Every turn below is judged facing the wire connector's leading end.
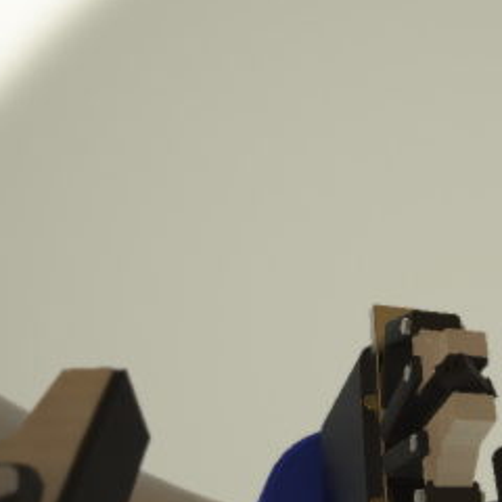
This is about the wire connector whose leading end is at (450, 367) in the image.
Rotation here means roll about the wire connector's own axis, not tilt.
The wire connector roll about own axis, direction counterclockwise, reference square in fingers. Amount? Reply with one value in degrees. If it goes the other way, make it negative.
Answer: +14
